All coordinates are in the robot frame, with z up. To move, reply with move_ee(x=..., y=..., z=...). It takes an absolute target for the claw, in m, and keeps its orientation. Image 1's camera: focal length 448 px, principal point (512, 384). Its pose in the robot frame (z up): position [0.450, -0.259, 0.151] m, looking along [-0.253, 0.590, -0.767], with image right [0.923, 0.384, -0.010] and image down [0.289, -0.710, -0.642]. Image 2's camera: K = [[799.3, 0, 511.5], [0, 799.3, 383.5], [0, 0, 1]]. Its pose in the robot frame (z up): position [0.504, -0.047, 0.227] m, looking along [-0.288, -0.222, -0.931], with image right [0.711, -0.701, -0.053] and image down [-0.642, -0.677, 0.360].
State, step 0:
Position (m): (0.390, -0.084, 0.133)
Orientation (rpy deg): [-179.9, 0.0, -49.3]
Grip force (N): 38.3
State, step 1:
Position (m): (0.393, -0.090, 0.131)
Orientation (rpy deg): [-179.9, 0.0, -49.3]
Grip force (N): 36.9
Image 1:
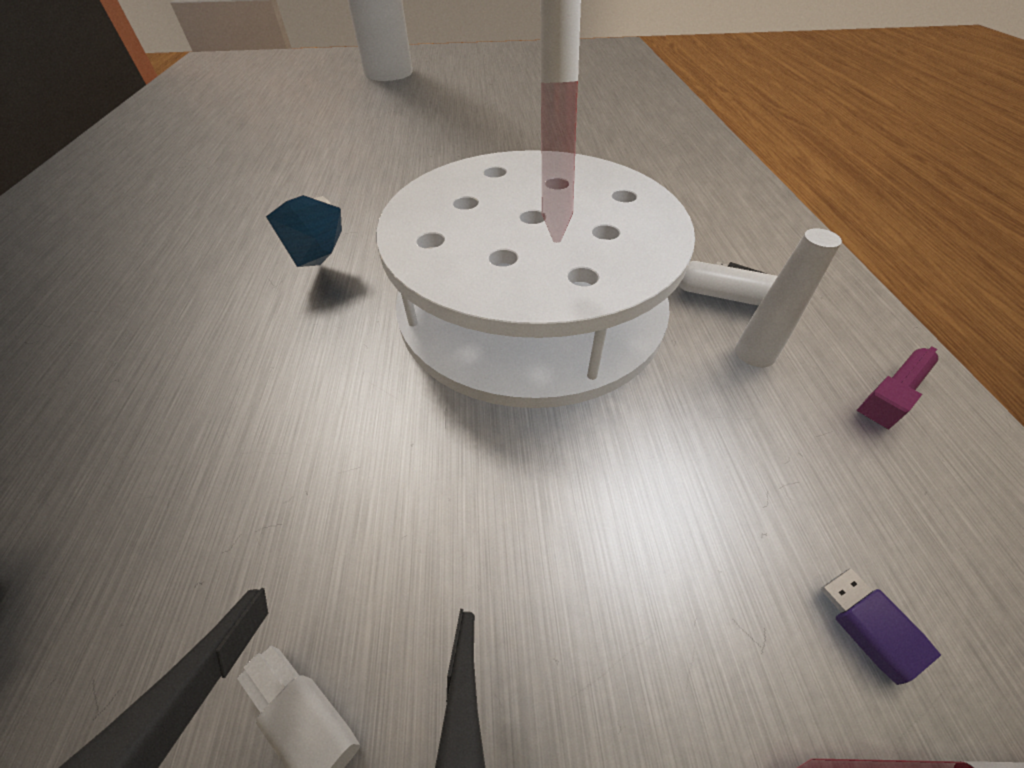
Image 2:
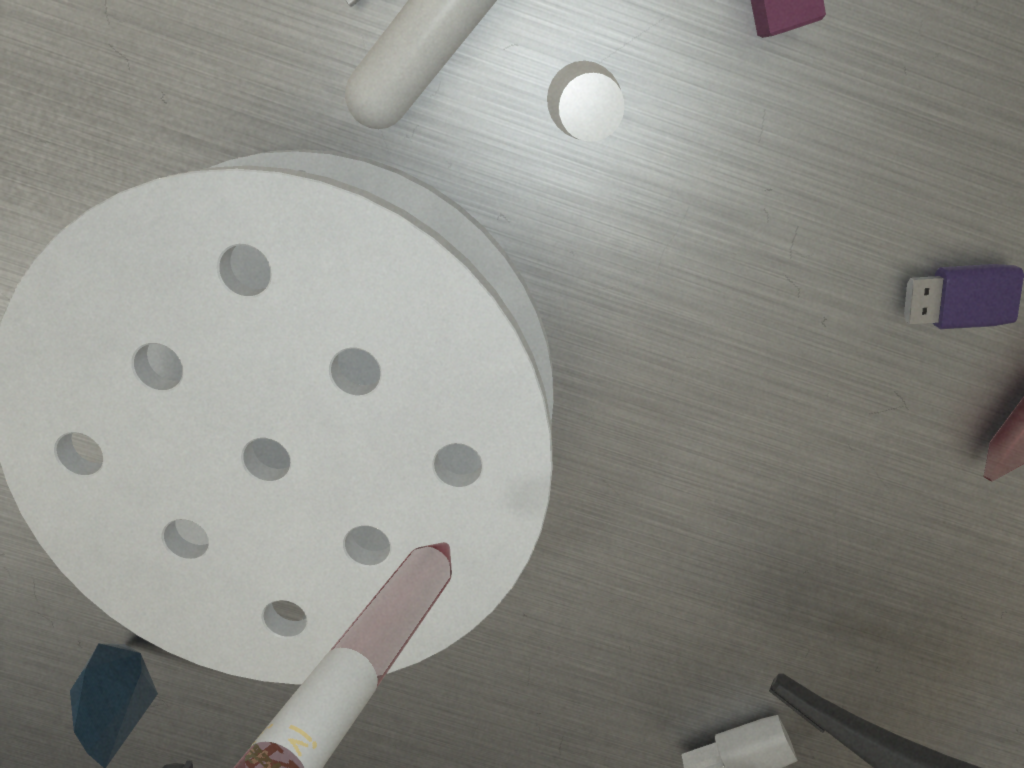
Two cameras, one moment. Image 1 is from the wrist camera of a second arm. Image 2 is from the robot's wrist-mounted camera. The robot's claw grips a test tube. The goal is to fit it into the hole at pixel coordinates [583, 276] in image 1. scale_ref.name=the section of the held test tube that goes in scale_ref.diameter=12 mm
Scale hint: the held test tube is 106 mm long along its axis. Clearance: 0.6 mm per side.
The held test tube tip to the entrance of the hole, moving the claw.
move_ee(x=0.403, y=-0.082, z=0.111)

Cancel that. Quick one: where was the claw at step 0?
(0.390, -0.084, 0.133)

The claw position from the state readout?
(0.393, -0.090, 0.131)
